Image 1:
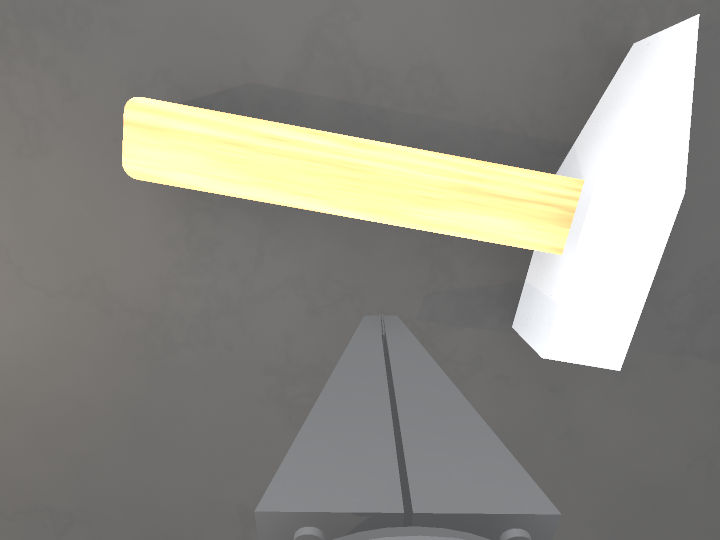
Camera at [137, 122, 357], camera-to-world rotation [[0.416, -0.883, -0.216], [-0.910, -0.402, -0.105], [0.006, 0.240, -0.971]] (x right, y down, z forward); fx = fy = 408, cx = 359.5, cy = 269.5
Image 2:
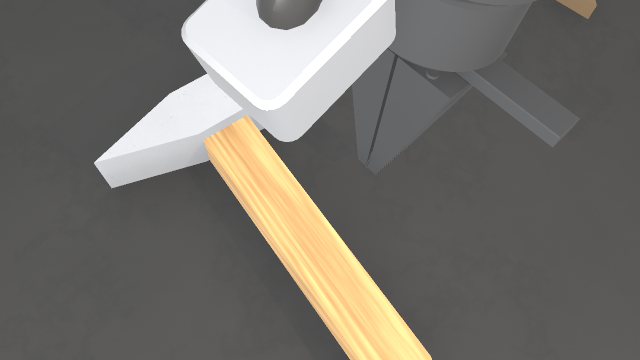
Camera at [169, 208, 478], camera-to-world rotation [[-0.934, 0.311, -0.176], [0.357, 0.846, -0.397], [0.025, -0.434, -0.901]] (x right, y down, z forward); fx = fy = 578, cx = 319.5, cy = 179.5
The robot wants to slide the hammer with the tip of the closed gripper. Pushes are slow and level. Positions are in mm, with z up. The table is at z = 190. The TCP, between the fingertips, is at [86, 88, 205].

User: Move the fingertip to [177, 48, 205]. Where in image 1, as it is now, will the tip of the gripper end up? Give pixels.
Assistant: [588, 152]

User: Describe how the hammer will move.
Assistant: It slides, and turns clockwise by about 55° (seen from above).
